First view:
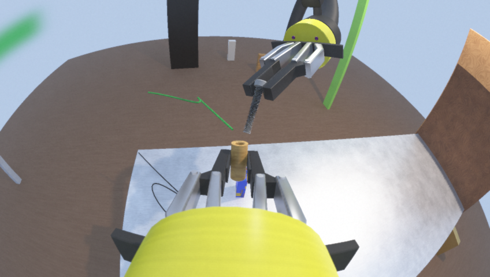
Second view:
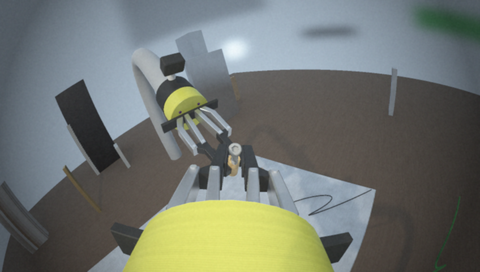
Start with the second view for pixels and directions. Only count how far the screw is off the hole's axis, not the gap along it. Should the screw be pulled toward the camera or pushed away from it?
pushed
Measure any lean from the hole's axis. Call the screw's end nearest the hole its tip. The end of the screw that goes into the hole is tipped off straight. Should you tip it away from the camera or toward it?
toward
